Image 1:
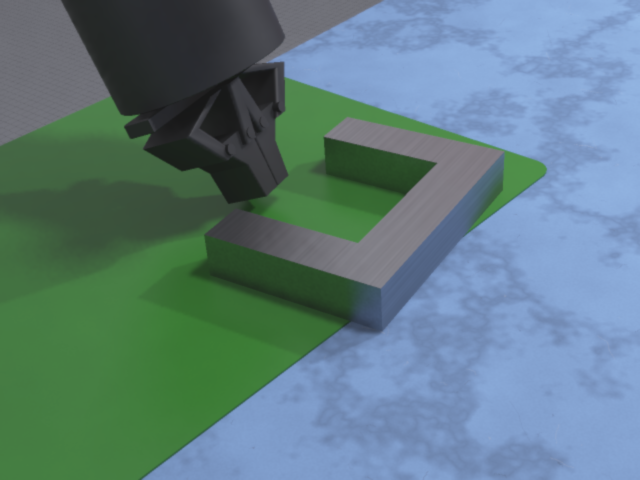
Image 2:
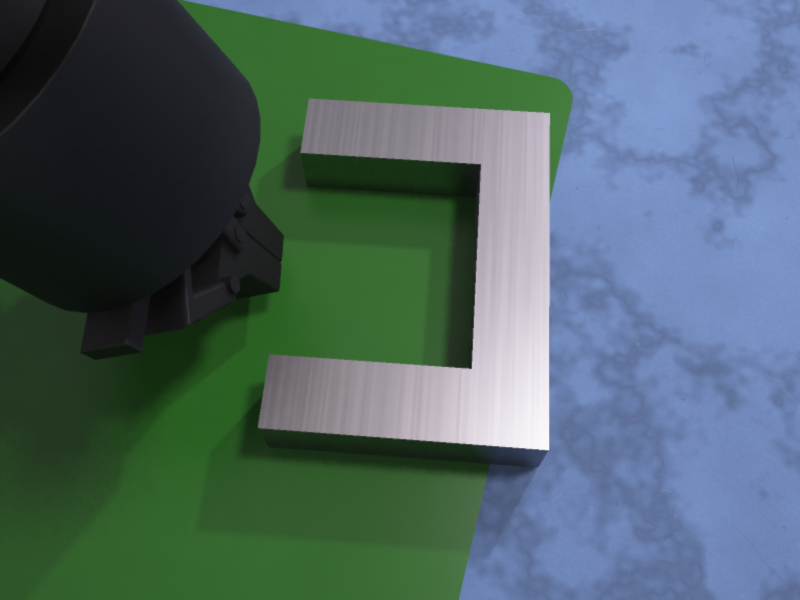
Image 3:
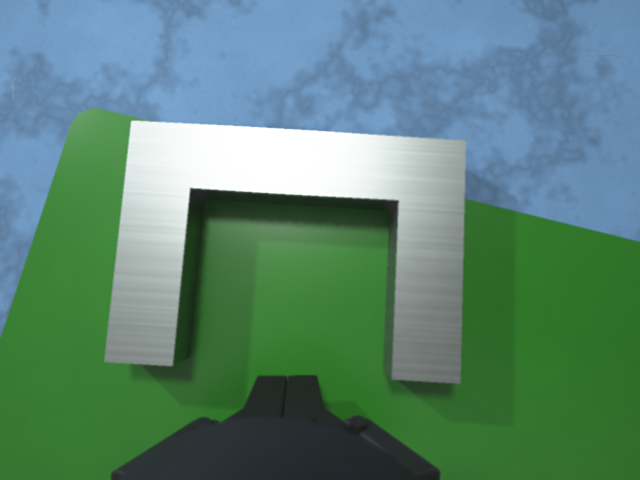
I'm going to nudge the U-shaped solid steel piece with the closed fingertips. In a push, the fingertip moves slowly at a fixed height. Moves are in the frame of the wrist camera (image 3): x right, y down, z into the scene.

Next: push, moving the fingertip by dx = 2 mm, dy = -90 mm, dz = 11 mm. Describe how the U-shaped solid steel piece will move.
It slides along with almost no turn.

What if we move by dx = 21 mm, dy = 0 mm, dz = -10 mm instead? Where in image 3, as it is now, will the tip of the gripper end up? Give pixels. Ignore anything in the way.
[354, 416]

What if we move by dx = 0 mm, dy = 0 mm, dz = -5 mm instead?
[286, 410]

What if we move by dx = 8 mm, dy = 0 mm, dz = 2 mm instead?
[311, 402]

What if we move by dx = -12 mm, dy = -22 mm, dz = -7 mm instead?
[246, 341]
